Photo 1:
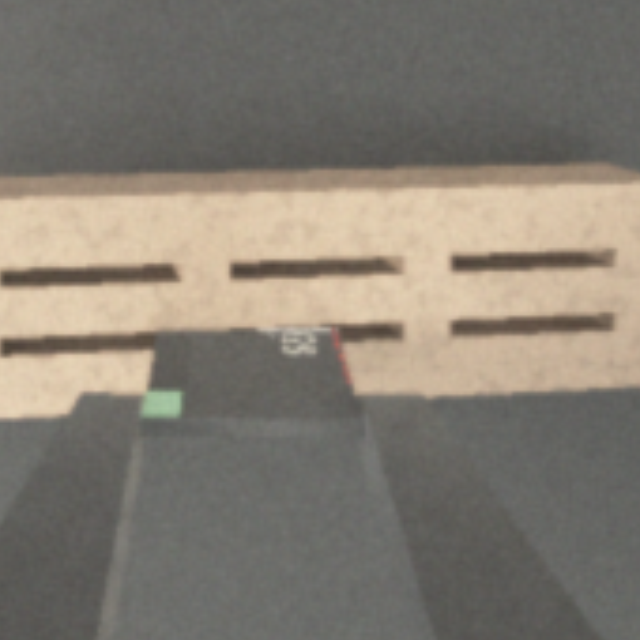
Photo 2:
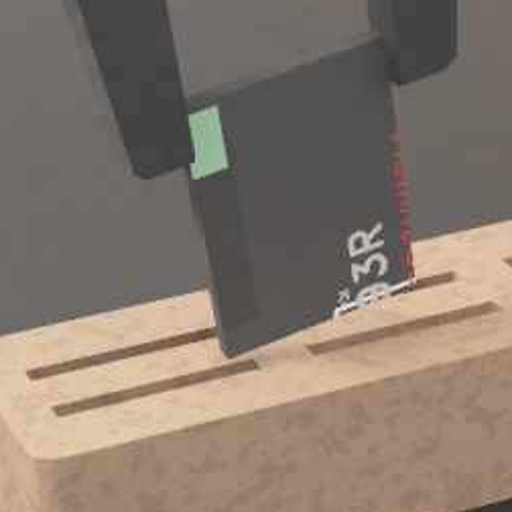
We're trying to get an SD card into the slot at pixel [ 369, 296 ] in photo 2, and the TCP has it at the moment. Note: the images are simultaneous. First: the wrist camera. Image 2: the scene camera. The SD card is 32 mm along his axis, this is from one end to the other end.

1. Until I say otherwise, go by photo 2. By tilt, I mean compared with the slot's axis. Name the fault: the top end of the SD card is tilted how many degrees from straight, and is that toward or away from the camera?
6 degrees toward the camera
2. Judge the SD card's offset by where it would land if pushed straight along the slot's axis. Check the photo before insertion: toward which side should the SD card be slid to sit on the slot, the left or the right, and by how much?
The right, 5.8 mm
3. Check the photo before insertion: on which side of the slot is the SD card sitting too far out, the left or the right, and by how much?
The left, 5.8 mm
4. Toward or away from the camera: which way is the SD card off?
Toward the camera
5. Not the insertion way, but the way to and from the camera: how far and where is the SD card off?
11.9 mm too close to the camera
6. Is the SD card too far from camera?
No
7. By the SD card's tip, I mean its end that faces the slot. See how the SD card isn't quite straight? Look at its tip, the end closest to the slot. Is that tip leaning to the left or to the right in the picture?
Right
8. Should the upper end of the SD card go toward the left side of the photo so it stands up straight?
No
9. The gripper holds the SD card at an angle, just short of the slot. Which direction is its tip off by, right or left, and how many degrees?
Right, 7 degrees
